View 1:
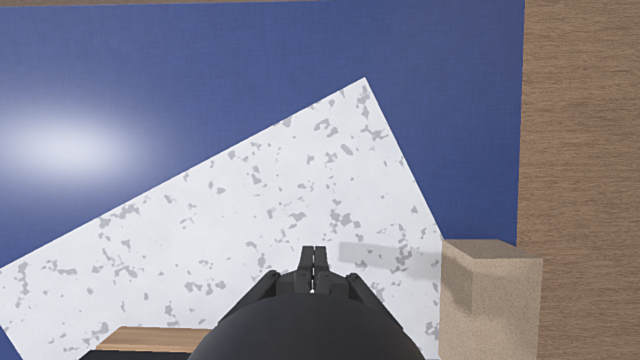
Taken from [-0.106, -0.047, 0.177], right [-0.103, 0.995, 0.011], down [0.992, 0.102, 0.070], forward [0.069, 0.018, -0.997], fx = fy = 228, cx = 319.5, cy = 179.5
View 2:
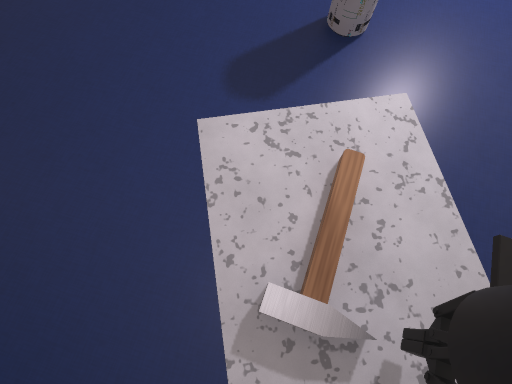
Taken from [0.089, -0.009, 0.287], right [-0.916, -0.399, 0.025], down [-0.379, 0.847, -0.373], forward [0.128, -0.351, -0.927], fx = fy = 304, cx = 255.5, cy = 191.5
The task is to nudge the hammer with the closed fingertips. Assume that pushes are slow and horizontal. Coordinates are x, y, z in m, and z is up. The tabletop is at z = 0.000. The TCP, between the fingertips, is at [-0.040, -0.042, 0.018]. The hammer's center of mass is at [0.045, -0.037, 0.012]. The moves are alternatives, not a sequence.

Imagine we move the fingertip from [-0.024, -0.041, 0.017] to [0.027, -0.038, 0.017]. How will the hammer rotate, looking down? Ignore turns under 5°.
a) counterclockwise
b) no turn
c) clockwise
c

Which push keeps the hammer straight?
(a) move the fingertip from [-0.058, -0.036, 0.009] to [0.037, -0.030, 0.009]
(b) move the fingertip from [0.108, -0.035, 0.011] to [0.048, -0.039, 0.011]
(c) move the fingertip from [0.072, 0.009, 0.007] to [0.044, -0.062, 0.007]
(b)

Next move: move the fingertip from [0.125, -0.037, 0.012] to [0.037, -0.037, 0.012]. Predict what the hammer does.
It slides along with almost no turn.

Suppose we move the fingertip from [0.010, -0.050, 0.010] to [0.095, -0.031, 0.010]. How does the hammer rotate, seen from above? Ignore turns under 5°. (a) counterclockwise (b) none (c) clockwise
a

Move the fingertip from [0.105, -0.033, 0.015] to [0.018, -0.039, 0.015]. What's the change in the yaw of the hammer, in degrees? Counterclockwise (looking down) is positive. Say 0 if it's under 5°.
0

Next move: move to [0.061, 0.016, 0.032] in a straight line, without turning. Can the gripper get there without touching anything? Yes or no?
No

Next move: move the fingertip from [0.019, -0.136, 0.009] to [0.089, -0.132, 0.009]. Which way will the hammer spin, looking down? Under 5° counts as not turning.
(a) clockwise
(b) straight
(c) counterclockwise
c

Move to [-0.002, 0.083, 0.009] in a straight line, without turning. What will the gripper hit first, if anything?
The box

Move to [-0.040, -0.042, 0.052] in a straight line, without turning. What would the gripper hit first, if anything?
Nothing

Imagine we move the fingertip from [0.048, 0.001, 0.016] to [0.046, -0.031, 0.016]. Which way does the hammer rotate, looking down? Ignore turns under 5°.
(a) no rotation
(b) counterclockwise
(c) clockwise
a
